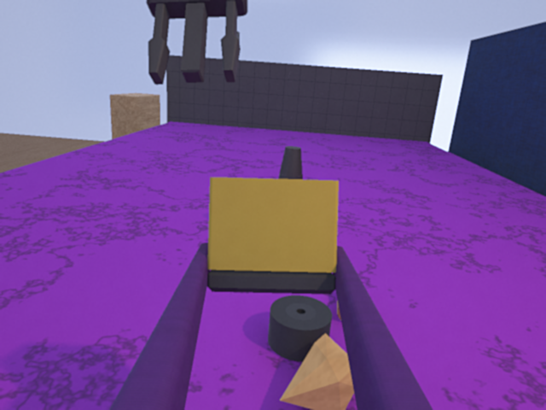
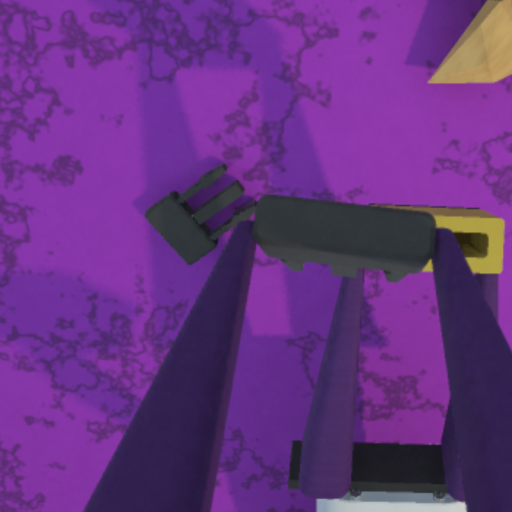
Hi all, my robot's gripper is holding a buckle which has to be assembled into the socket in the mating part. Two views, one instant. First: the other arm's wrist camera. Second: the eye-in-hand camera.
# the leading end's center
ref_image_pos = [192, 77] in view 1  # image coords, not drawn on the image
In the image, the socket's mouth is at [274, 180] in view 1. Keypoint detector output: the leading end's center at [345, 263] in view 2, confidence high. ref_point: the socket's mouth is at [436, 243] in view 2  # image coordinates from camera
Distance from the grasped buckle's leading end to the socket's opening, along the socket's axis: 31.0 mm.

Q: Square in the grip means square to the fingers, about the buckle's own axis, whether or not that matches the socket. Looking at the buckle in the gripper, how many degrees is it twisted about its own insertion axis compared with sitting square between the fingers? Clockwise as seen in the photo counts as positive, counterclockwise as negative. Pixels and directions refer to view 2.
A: 5°
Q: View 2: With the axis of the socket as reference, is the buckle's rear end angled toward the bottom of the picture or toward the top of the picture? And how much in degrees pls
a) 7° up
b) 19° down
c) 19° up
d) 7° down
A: c
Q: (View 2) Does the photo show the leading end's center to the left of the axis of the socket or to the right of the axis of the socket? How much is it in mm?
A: left, 26.2 mm
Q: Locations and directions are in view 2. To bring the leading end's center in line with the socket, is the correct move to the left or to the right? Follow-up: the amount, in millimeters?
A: right, 26.2 mm
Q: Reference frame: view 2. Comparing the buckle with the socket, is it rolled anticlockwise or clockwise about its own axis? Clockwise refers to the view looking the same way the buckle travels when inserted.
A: clockwise
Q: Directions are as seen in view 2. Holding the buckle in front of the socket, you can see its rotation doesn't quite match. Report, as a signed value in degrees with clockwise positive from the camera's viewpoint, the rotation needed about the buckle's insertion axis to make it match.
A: -4 degrees
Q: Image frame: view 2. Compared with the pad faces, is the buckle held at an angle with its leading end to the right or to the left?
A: right
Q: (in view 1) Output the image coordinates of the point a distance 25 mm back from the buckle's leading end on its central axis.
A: [197, 12]
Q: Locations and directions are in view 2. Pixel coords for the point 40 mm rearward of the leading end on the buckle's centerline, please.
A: [344, 230]
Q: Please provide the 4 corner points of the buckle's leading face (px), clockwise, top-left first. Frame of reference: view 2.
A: [293, 244], [400, 256], [398, 283], [290, 270]
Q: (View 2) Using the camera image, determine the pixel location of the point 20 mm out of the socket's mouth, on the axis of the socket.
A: [447, 255]
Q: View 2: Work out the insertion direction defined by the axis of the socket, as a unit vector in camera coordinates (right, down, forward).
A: [-0.03, -0.02, 1.00]
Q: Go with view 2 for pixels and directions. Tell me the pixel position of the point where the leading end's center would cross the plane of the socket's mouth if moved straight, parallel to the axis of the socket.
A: [345, 244]
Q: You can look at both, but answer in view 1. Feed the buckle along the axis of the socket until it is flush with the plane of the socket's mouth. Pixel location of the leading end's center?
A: [190, 177]
